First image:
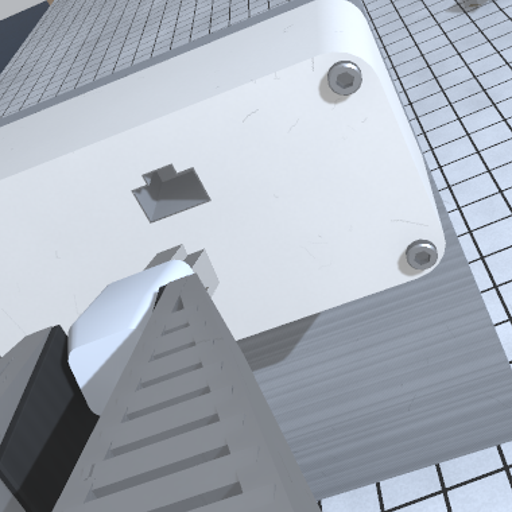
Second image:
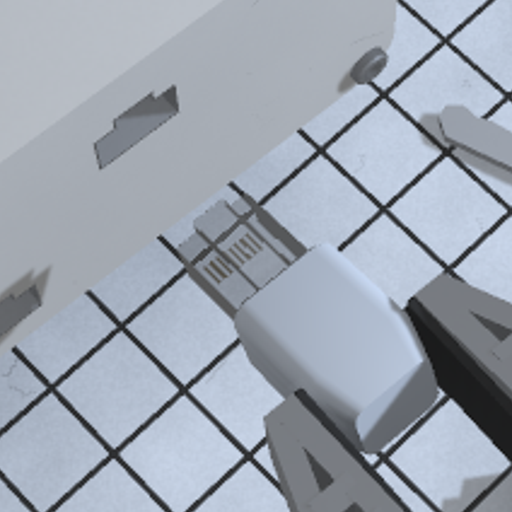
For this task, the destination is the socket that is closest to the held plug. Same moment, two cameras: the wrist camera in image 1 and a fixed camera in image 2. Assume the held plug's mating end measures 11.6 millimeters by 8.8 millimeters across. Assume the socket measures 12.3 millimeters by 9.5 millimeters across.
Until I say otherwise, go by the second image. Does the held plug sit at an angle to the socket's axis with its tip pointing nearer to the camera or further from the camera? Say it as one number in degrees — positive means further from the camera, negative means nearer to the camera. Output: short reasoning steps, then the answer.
If it were straight, the held plug would be seen about 71° from end-on
It's seen about 55° from end-on
Its back end leans 71 - 55 = 16° nearer to the camera, so its tip points further from the camera
=> 16
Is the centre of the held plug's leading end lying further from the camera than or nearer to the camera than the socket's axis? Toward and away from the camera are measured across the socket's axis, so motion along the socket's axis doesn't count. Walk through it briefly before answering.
The second image: tip at (216, 233), socket at (137, 127)
The first image: tip at (182, 276), socket at (171, 195)
Let g be the gap along the axis, d the offset away from the second image's camera, and s the offset to the right in the second image
s ≈ -1.5 mm
In the second image it looks 16.9 mm out along the axis: 0.92 g + 0.39 d = 16.9
In the first image it looks 5.6 mm across the axis (right is positive): 0.79 d + 0.62 s = 5.6
Solving: g = 14.9 mm, d = 8.3 mm
=> Further
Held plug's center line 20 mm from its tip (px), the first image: (150, 323)
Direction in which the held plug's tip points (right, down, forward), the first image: [0.10, -0.16, 0.98]
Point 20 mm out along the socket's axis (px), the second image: (237, 239)
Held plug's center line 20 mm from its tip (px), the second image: (313, 327)
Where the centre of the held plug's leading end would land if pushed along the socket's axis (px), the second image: (145, 153)
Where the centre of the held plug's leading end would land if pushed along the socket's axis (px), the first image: (192, 229)
